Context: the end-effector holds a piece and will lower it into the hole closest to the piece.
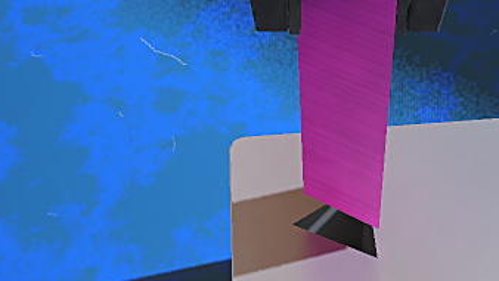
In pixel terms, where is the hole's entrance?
[345, 220]
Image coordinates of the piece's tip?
[352, 193]
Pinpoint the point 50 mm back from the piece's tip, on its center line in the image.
[357, 54]
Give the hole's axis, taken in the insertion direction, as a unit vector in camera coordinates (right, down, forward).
[0.01, 0.66, 0.75]
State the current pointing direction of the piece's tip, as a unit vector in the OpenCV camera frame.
[0.01, 0.66, 0.75]
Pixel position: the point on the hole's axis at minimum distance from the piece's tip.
[345, 207]
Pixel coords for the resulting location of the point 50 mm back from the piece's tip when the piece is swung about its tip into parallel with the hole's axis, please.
[357, 54]
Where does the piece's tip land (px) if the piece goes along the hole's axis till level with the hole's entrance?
[352, 205]
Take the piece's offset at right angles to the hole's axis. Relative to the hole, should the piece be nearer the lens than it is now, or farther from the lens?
Nearer
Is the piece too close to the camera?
No.
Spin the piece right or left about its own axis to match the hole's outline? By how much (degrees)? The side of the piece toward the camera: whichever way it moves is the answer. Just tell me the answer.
Right, 5°
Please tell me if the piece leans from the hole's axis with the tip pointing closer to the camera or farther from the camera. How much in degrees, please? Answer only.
0°
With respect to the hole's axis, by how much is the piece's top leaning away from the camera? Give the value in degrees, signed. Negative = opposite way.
0
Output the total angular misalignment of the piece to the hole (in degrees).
0°
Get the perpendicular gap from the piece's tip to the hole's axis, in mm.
5 mm
